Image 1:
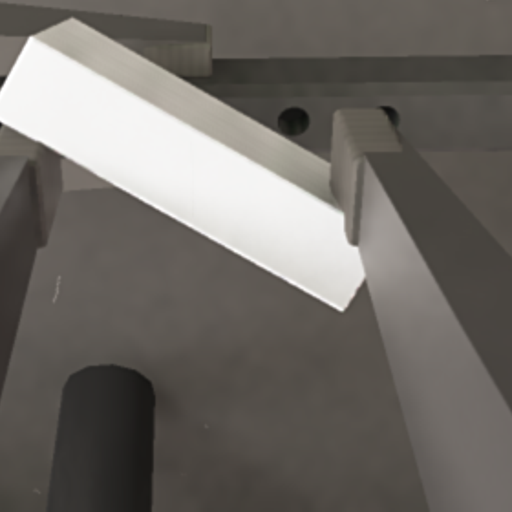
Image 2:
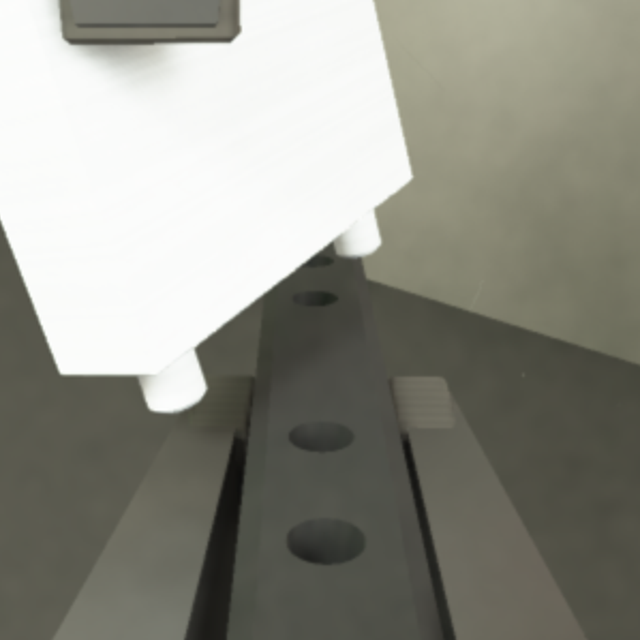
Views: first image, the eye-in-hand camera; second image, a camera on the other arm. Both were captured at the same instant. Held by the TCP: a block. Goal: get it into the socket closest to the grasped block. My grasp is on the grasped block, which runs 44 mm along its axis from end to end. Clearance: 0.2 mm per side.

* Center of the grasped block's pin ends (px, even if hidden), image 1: [190, 115]
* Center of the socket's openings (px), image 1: [191, 122]
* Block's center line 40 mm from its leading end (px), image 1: [190, 169]
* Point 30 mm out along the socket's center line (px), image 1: [191, 203]
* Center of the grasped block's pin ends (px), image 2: [282, 315]
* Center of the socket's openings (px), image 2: [317, 355]
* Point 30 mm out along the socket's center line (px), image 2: [318, 96]
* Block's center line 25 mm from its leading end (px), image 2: [221, 104]
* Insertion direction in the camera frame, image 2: [0.01, 0.93, 0.36]
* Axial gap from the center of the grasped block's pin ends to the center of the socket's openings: 5.1 mm
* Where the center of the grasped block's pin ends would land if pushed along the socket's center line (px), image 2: [282, 355]
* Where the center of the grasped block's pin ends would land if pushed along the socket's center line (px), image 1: [190, 103]
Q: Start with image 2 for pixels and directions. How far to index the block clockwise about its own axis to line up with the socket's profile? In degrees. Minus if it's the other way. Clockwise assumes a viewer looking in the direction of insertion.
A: -31
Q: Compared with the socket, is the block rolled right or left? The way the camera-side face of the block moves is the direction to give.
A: Left
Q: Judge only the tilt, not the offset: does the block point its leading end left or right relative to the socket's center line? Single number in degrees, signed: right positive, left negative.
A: 15
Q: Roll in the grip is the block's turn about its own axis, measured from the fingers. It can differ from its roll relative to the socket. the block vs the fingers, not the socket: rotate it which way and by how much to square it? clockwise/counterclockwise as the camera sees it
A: counterclockwise, 31°
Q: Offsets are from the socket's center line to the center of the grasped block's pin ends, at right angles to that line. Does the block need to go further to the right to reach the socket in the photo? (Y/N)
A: Y
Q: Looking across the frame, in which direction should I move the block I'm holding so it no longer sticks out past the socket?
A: To the right.
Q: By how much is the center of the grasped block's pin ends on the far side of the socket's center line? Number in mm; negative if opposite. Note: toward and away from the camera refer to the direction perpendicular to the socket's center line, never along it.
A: -0.1
